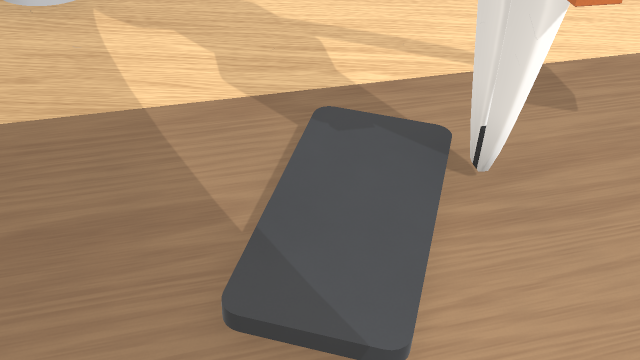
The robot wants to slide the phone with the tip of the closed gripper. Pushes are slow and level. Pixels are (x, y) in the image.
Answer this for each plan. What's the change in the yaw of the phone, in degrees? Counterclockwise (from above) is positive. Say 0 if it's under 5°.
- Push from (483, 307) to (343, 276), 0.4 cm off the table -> -20
